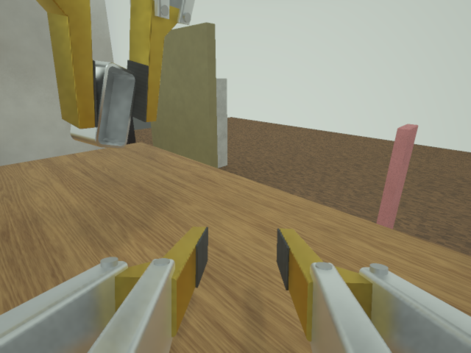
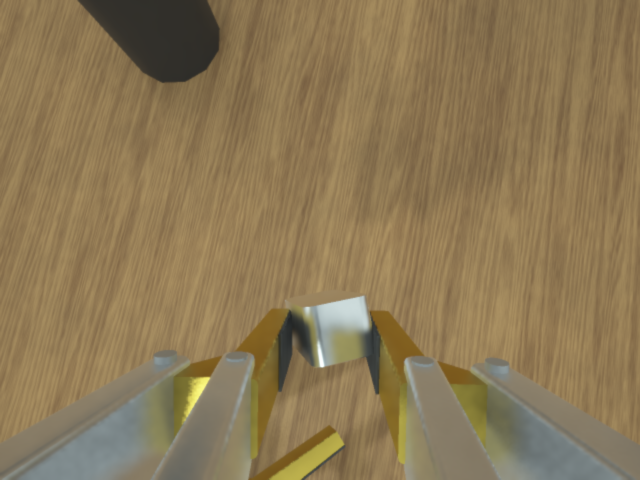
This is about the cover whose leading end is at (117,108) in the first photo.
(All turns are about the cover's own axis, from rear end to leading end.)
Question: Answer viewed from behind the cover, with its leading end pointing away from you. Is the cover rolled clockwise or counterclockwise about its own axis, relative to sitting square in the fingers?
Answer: counterclockwise
